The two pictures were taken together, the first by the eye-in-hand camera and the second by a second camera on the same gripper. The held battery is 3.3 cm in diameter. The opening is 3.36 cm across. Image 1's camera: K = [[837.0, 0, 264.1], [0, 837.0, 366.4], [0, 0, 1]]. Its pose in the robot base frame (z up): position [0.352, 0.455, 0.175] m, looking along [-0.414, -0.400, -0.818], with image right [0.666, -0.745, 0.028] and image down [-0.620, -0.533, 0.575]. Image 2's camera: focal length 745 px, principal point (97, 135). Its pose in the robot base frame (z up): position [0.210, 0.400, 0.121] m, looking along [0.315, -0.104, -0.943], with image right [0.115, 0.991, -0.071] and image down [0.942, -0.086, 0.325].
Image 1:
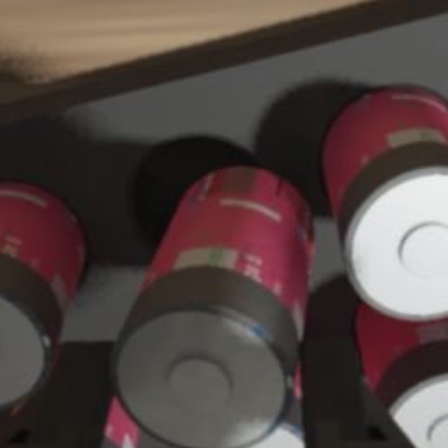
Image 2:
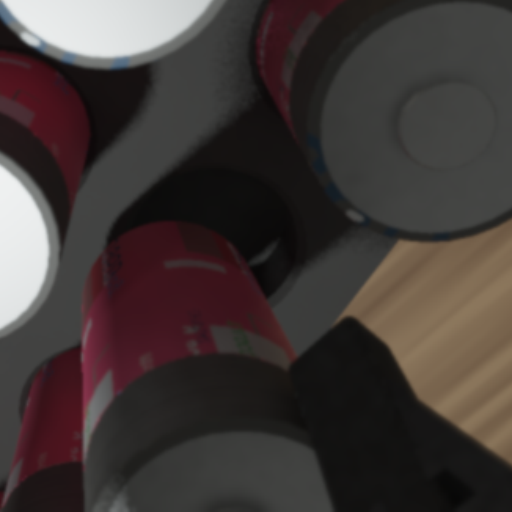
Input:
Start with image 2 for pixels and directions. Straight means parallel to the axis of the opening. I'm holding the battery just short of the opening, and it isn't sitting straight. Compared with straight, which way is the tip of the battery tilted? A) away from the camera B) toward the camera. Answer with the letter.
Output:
A
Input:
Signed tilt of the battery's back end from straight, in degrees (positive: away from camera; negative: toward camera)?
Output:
-5°
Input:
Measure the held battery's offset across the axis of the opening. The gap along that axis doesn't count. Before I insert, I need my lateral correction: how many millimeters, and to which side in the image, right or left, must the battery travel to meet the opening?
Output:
9.7 mm, right
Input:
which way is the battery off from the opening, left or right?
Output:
left
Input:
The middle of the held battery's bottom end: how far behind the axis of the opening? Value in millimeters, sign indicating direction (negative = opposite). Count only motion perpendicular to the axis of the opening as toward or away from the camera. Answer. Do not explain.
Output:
+5.1
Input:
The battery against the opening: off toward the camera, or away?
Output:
away
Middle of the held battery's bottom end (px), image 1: (245, 233)
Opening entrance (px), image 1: (200, 205)
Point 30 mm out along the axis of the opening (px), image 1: (195, 263)
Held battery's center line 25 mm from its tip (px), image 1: (229, 285)
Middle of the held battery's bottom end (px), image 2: (168, 302)
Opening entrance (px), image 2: (213, 248)
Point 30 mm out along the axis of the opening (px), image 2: (227, 335)
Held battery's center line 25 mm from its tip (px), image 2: (187, 373)
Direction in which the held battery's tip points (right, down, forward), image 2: [-0.03, -0.23, 0.97]
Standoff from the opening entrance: 10.4 mm
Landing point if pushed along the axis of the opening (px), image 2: (167, 274)
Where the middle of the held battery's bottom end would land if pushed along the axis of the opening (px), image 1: (244, 214)
